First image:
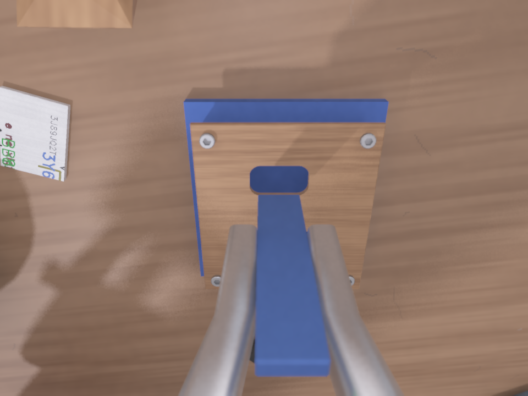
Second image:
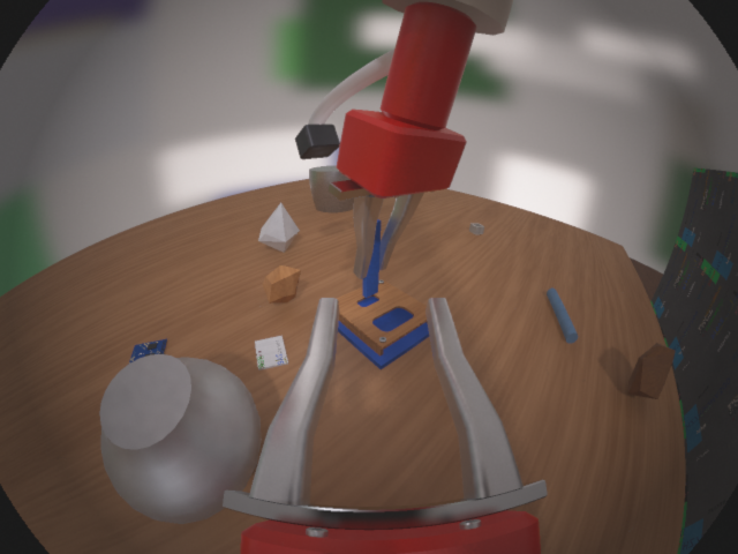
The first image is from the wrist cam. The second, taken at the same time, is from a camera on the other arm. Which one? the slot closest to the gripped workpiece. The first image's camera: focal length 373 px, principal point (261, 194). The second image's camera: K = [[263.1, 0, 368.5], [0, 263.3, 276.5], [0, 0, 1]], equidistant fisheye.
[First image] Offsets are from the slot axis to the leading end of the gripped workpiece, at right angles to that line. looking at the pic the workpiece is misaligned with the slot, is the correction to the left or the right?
to the right
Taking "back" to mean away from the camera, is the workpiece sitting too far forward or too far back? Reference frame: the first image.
too far back
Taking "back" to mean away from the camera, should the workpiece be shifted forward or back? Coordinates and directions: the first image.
forward
